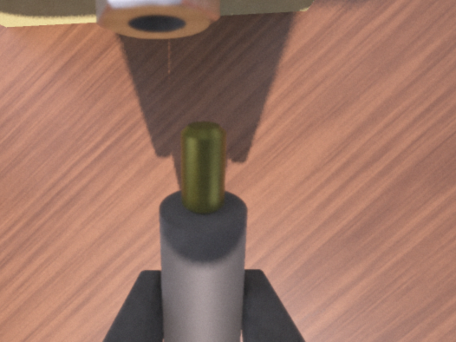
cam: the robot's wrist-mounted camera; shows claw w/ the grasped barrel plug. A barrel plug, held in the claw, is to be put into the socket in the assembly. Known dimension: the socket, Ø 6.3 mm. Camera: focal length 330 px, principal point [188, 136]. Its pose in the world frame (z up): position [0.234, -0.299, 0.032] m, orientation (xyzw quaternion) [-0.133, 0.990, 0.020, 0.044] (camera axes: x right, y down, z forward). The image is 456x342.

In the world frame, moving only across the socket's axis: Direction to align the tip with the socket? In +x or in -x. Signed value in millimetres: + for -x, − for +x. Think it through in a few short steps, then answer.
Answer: Move right ≈ -5.0 mm, along [-0.95, -0.28, -0.11]
Move away from the camera ≈ -3.6 mm, along [0.10, 0.03, -0.99]
x: -5.0 × -0.95 + -3.6 × 0.1 = 4.4 mm
Answer: -4.4
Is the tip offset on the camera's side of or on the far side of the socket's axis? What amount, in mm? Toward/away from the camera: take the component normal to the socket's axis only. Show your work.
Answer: Tip at [203, 125], socket at [157, 24]
Gap along the axis ≈ 11.0 mm
Pushed straight in, it lands at [201, 32]
Its miss has a component of 9.6 px away from the camera
Scale that way ≈ 2.67 px/mm
Offset = 9.6 / 2.67 = 3.6 mm
Answer: Far side, 3.6 mm
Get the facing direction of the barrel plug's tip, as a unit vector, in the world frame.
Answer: [0.23, -0.93, 0.28]
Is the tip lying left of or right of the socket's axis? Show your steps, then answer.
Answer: Tip at [203, 125], socket at [157, 24]
Gap along the axis ≈ 11.0 mm
Pushed straight in, it lands at [201, 32]
Its miss has a component of 44.1 px right
Scale that way ≈ 8.85 px/mm
Offset = 44.1 / 8.85 = 5.0 mm
Answer: Right
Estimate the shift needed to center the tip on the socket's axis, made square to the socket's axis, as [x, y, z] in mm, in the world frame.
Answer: [4.4, 1.3, 4.1]
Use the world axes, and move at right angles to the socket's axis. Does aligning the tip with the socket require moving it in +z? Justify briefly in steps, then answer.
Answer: Move right ≈ -5.0 mm, along [-0.95, -0.28, -0.11]
Move away from the camera ≈ -3.6 mm, along [0.10, 0.03, -0.99]
z: -5.0 × -0.11 + -3.6 × -0.99 = 4.1 mm
Answer: Yes
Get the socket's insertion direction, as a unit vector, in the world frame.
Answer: [0.28, -0.96, 0.00]
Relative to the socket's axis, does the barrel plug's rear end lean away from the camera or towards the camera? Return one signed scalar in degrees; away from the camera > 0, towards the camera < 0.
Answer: 17
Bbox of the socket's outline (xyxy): [127, 13, 186, 32]
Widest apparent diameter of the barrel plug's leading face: 32 px
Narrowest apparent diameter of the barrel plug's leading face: 9 px
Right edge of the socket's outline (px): [186, 23]
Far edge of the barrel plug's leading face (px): [202, 121]
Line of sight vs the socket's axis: 73 degrees
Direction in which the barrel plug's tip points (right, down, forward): [-0.01, -0.95, -0.31]
